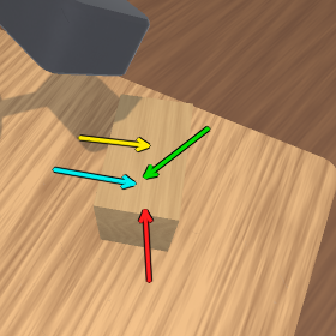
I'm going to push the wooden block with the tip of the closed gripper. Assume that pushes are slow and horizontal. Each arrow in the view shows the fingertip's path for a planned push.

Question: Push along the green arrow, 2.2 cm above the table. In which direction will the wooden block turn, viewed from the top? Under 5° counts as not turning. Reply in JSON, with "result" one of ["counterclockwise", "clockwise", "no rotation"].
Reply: {"result": "counterclockwise"}
